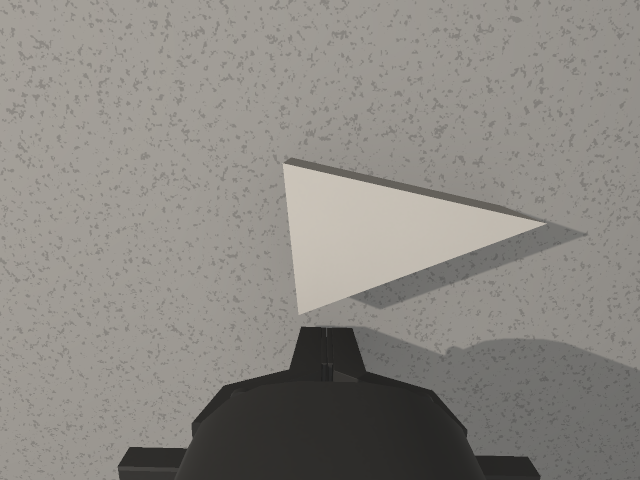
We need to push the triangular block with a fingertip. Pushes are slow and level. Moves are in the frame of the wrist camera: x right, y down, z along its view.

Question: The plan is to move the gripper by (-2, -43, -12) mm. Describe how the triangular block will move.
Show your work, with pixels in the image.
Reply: The push goes from (325, 352) to (318, 224).
In the image, it goes mostly up.
The center of mass is at (369, 225). Projected to the push's height, it's at (366, 219).
The push's line passes left of the center of mass.
Pushing up, left of the center of mass, turns it clockwise.
Answer: It slides, and turns clockwise by about 40° (seen from above).
